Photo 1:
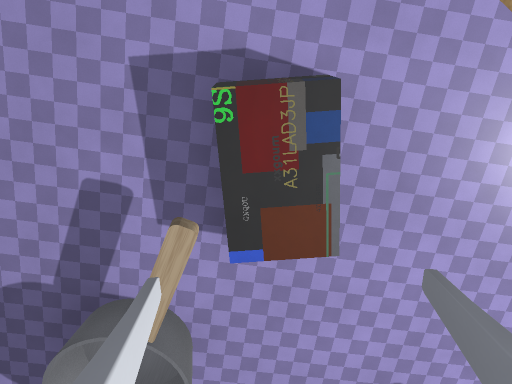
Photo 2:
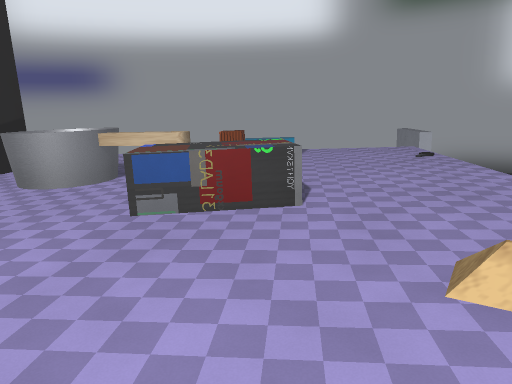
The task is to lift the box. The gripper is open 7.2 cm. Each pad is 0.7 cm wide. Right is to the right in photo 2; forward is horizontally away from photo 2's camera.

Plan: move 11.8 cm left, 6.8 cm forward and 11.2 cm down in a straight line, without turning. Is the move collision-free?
Yes.
